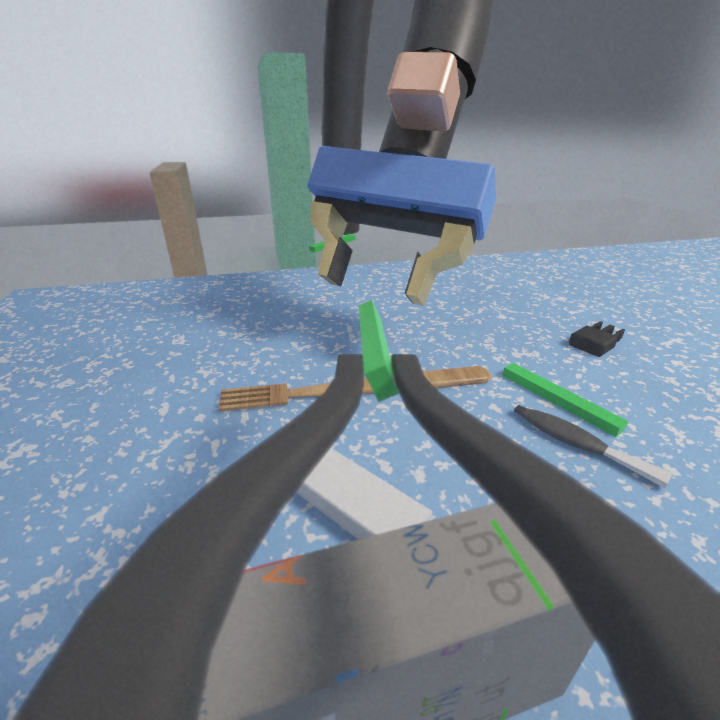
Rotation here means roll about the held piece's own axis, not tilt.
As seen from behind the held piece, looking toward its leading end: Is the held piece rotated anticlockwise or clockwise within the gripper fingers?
Anticlockwise
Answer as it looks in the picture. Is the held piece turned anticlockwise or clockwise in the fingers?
Anticlockwise
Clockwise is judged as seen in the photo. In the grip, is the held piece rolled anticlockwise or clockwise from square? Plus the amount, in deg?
25 degrees anticlockwise
